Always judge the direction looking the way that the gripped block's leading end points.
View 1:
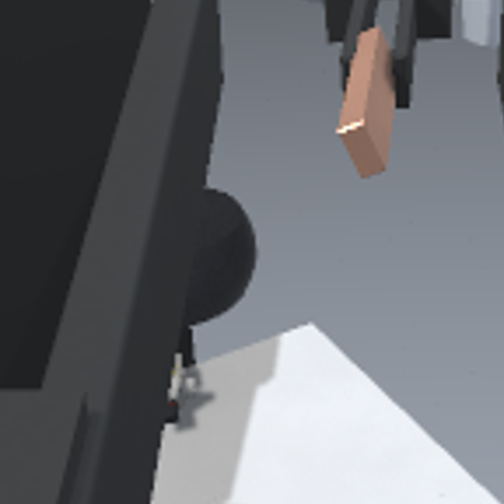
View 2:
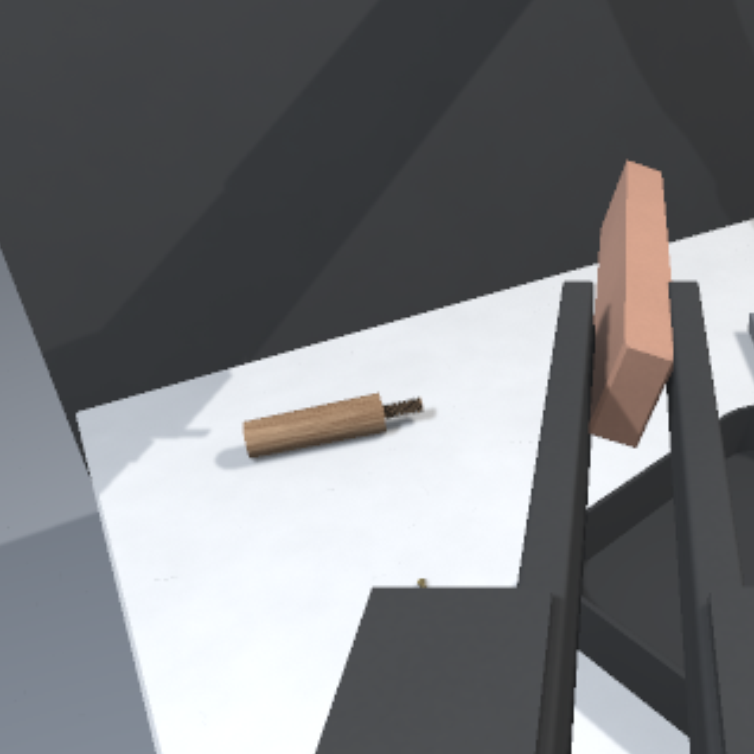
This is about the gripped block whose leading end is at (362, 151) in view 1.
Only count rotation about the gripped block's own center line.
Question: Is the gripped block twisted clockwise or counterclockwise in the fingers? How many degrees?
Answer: Clockwise, 20°

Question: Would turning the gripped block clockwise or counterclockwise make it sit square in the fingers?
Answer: Counterclockwise
